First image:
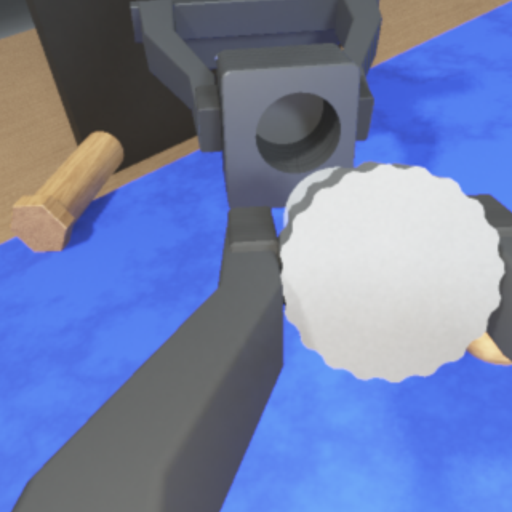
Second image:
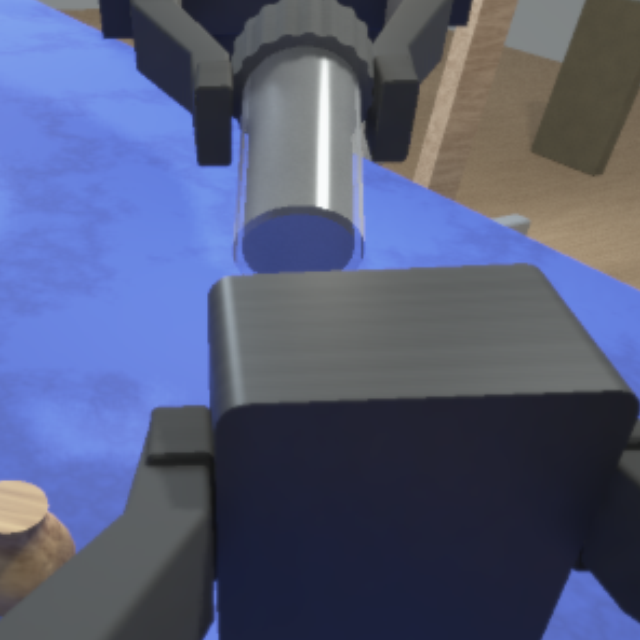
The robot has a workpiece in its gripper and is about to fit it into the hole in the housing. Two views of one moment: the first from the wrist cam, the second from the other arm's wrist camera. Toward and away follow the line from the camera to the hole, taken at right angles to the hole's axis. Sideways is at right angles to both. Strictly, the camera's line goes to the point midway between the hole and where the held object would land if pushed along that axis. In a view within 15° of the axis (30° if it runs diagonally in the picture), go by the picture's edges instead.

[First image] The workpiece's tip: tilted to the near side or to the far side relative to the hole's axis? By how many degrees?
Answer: Far side, 22.6°

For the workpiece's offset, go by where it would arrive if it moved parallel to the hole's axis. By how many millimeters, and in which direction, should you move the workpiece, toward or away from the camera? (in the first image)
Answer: 2.5 mm toward the camera

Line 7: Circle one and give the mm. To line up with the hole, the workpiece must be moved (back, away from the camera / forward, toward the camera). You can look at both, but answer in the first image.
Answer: Forward, toward the camera, 2.5 mm

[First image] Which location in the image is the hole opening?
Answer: (298, 134)

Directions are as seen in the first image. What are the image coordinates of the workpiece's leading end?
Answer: (336, 219)

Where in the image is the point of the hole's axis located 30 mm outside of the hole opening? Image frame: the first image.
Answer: (317, 172)

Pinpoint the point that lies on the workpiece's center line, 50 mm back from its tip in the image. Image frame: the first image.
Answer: (376, 261)

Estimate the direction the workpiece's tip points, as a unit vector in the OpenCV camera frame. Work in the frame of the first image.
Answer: [0.05, -0.14, 0.99]

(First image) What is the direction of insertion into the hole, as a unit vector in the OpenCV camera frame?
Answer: [-0.08, -0.49, 0.87]

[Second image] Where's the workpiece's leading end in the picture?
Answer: (297, 256)

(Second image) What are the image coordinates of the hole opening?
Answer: (342, 403)

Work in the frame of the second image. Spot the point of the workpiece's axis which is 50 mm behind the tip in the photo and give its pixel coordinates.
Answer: (300, 90)

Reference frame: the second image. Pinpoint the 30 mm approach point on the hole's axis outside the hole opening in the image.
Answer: (314, 301)

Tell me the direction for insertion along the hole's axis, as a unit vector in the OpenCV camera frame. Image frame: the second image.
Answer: [0.00, 0.64, -0.77]

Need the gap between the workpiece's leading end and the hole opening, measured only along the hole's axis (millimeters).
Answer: 52.3 mm

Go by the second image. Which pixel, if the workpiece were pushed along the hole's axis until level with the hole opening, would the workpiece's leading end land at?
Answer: (339, 417)

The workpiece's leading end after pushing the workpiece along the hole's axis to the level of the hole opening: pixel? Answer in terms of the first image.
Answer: (298, 142)
